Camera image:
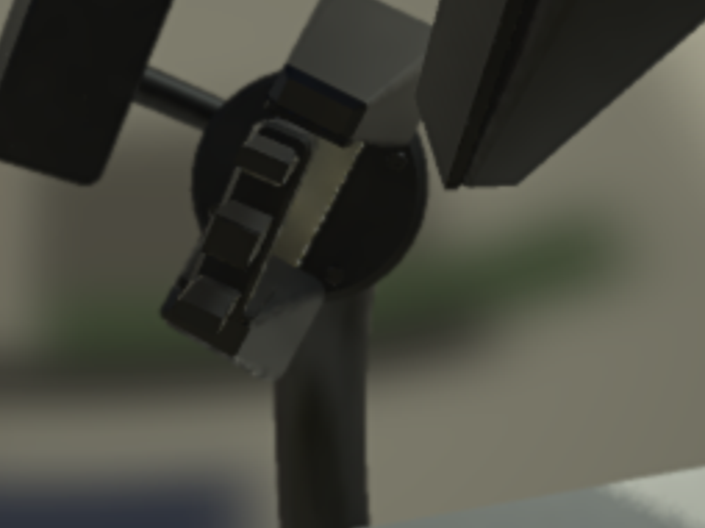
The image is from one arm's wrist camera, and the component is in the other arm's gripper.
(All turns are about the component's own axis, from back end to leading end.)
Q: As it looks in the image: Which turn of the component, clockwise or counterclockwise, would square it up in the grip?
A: clockwise
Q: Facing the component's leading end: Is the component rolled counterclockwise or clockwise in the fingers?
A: counterclockwise
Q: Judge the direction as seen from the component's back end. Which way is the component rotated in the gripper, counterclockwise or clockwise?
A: clockwise
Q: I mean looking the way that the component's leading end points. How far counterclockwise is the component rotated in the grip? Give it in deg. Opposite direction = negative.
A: -4.1
